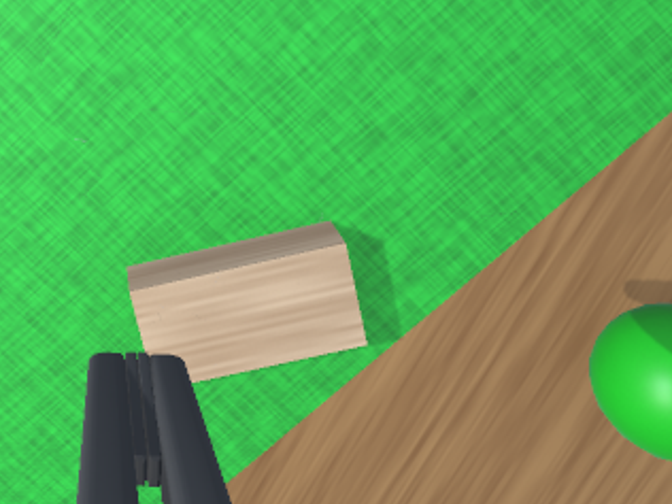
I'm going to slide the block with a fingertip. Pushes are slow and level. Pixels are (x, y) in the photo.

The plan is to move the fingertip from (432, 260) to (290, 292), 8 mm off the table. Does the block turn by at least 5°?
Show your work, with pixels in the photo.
In the photo, it goes mostly left.
The center of mass is at (243, 304).
The push's line passes through the center of mass.
Pushing left, through the center of mass, slides it with almost no turn.
Answer: No
